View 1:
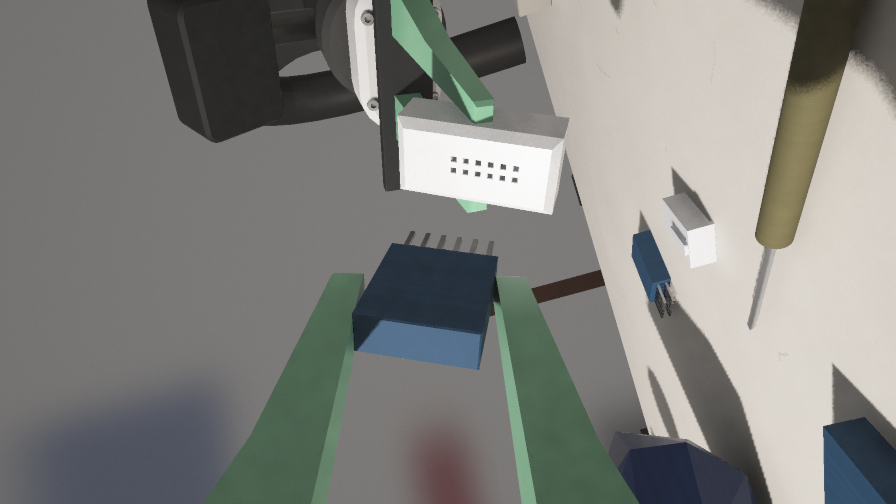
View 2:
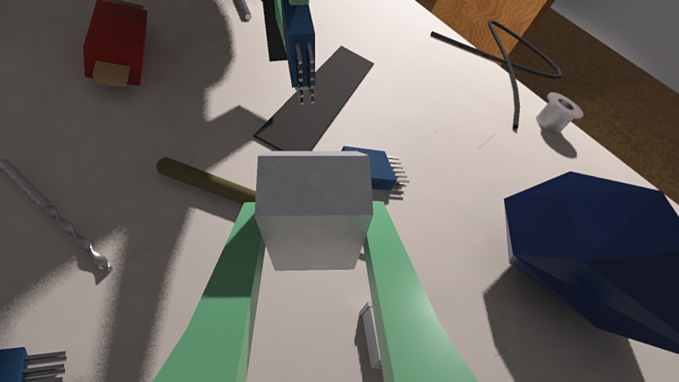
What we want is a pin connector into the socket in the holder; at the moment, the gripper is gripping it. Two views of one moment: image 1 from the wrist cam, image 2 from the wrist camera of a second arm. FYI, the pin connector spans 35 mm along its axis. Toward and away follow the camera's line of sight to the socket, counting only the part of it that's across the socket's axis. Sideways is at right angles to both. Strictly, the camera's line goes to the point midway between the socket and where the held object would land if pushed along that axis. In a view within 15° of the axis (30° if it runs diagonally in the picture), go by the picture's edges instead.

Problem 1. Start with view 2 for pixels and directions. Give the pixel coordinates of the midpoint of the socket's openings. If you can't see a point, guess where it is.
[312, 193]

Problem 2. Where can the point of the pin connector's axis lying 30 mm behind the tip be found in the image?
[294, 19]

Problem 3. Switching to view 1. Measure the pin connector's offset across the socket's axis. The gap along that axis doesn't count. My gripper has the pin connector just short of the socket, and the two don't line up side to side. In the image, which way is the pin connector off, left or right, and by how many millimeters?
Right, 1 mm

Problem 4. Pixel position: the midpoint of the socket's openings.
[484, 169]

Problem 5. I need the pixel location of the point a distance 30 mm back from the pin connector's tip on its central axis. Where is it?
[421, 325]

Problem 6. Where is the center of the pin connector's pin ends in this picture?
[451, 245]

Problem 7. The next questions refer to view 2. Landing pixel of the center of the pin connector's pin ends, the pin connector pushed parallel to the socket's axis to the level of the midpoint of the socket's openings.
[306, 196]

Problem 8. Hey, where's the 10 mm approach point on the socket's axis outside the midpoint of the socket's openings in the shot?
[312, 161]

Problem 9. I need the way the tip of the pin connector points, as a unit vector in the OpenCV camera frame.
[0.18, 0.86, -0.48]

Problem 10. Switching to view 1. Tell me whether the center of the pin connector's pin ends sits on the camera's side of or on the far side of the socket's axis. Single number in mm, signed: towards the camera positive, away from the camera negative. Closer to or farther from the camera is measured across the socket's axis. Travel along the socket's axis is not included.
2

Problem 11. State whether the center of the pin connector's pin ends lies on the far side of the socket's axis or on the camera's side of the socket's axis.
Camera's side

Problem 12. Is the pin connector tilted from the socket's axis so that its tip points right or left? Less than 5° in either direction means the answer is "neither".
neither

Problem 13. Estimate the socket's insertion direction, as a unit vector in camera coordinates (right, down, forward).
[0.28, -0.58, 0.76]

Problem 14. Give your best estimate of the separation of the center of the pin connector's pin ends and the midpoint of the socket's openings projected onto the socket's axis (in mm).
38 mm

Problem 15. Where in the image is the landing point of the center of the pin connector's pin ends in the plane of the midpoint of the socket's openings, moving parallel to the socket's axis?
[490, 165]

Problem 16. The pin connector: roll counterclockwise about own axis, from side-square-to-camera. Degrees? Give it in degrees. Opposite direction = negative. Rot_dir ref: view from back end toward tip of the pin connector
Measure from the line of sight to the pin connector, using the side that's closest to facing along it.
15

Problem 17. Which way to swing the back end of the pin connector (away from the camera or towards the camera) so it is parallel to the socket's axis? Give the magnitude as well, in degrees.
Away, 10°

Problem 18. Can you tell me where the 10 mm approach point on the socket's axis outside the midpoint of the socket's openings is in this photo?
[475, 187]

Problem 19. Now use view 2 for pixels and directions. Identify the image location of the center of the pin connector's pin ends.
[306, 83]

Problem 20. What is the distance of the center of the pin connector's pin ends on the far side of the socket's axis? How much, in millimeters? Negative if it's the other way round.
2

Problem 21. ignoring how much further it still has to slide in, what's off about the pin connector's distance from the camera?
it's too far

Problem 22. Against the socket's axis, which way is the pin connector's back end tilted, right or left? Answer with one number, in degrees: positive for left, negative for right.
8

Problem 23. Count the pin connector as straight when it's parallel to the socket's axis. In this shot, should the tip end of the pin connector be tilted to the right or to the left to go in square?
It should be tilted to the left.

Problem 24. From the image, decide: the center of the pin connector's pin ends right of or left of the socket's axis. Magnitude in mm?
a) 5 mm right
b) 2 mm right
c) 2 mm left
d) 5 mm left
c

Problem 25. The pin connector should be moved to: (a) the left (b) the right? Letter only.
b

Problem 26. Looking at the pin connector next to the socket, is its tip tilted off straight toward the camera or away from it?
Its tip is tilted off toward the camera.

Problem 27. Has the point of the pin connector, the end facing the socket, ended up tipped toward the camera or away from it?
Toward the camera
